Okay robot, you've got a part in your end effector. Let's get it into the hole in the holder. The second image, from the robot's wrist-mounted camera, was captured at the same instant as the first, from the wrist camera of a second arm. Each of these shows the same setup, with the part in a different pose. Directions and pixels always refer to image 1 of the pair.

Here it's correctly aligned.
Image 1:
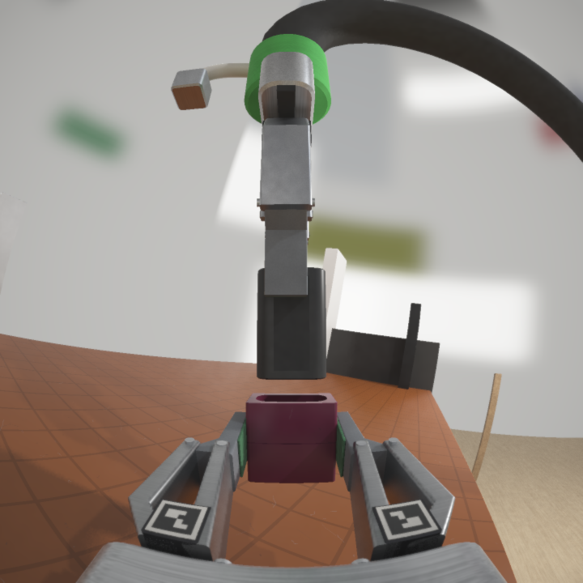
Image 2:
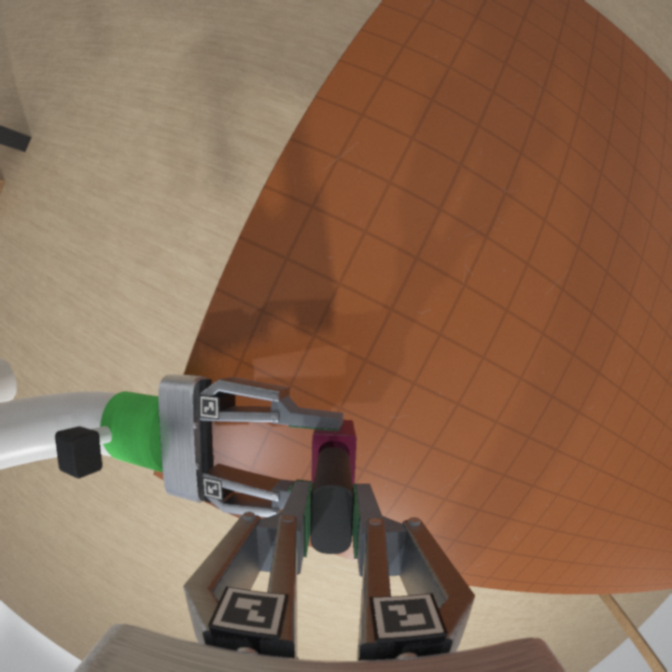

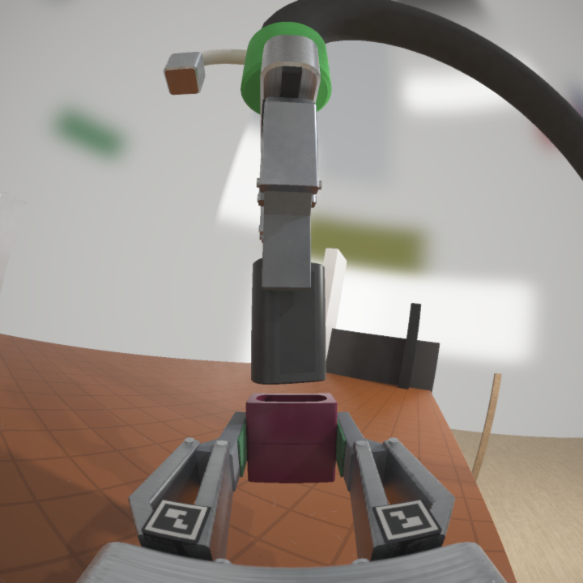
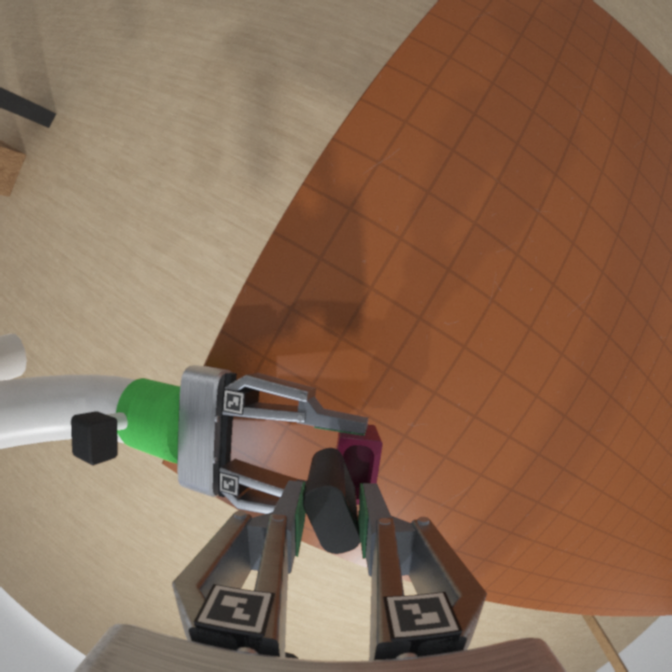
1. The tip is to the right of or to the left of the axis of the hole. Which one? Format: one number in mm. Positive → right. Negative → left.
-1.2
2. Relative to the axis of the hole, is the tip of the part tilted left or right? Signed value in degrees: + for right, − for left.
0
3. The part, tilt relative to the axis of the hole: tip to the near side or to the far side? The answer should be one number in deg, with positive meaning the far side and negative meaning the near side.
-1
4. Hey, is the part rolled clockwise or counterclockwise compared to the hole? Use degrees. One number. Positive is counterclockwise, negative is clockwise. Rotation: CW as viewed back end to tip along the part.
26
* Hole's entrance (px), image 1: [291, 398]

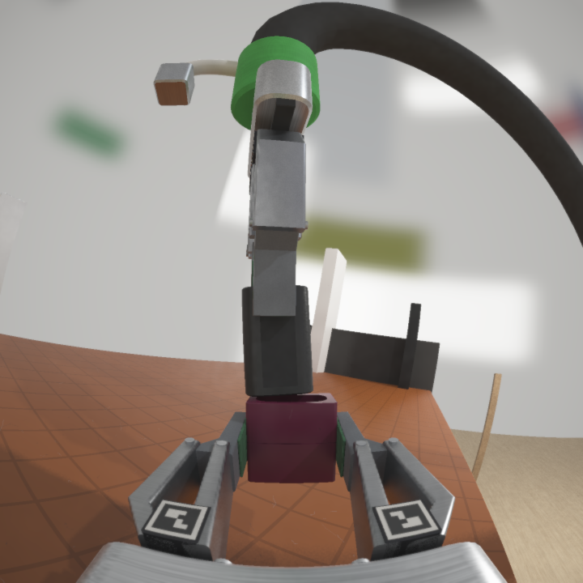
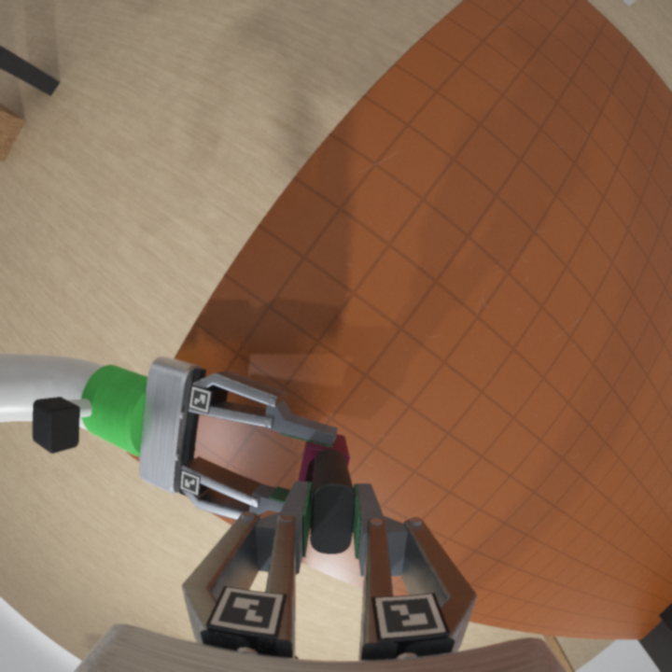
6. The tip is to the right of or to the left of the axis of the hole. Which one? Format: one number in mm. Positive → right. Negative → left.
-6.9
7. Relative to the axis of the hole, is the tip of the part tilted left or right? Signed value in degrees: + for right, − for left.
3
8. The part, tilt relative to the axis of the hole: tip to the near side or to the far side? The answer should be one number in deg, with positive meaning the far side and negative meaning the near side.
0
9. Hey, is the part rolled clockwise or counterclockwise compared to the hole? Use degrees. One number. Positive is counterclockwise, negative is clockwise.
7
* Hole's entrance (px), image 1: [291, 398]

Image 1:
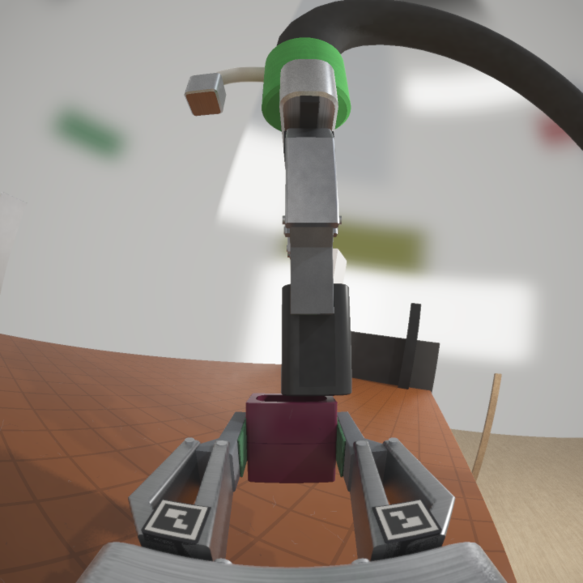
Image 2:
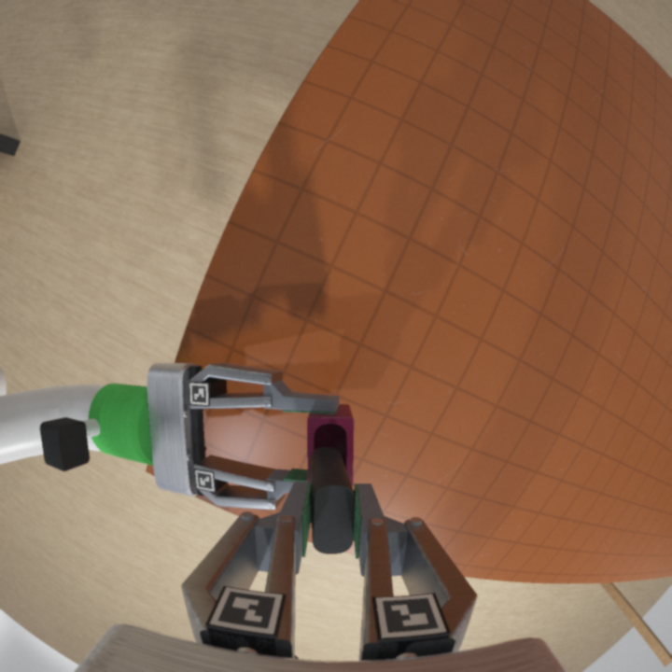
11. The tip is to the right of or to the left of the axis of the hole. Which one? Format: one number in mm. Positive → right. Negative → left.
13.8
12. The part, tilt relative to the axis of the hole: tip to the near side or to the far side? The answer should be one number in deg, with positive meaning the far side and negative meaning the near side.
-5
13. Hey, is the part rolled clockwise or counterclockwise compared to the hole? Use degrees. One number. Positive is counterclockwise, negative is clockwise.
-2
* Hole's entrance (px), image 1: [291, 398]

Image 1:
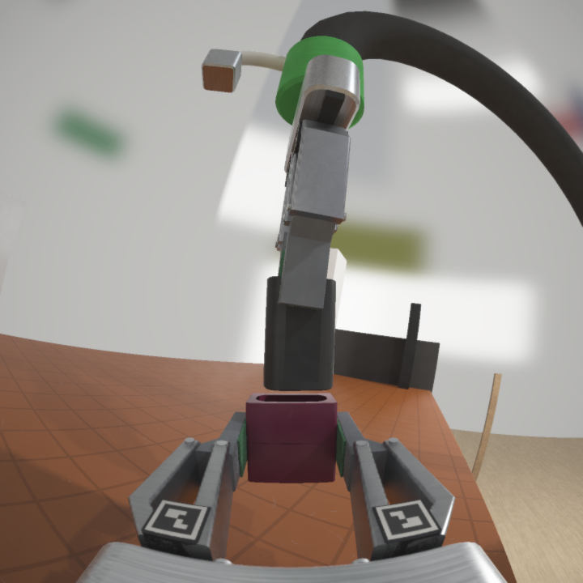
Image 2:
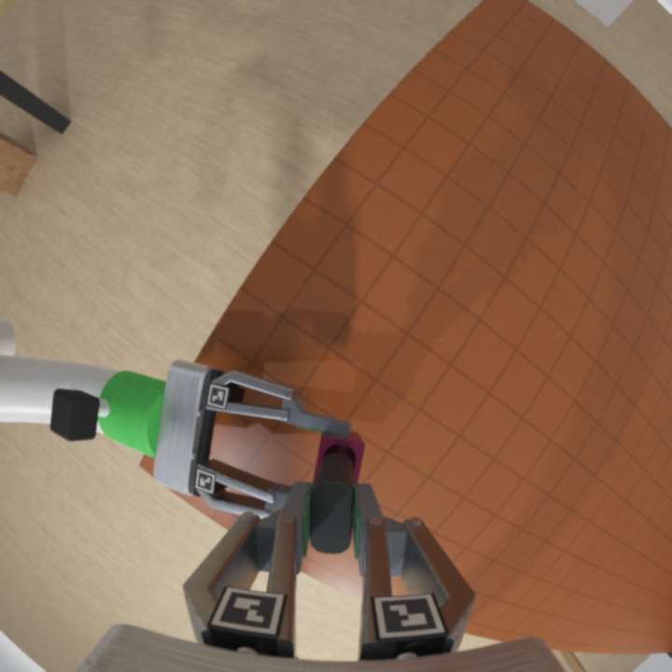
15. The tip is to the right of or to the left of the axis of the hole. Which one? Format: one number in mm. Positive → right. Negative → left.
3.6
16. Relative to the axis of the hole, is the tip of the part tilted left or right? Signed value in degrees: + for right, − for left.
-2
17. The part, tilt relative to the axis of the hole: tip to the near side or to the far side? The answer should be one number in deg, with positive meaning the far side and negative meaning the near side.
3
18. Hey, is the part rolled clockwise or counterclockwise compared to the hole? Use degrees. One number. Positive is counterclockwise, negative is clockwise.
9
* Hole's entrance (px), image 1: [291, 398]
